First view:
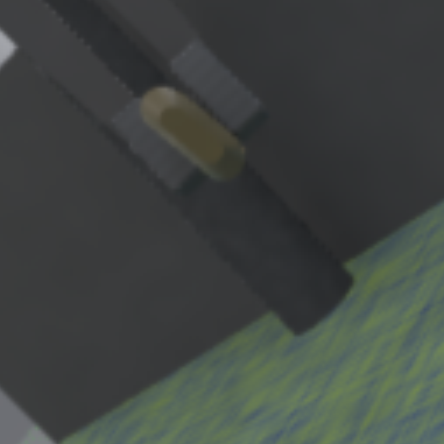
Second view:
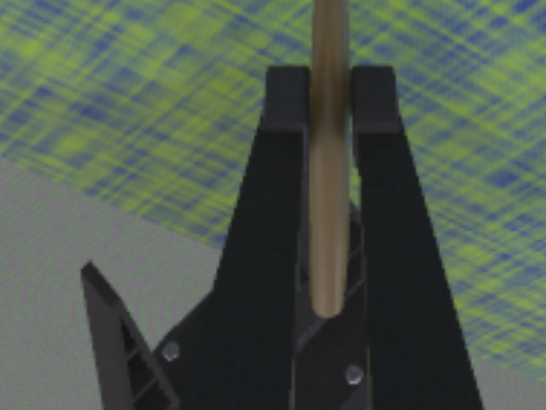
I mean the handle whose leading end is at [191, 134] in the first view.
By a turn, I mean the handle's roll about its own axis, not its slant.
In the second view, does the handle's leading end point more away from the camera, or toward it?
Away
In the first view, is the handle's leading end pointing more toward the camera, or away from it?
Toward
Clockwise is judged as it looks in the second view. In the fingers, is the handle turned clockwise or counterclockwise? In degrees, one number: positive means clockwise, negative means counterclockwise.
6.6
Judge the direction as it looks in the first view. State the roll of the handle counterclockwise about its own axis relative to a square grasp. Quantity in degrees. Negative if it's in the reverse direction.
6.6
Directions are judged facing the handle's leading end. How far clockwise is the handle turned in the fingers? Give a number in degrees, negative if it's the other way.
-6.6
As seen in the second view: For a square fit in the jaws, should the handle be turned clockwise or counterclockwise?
Counterclockwise
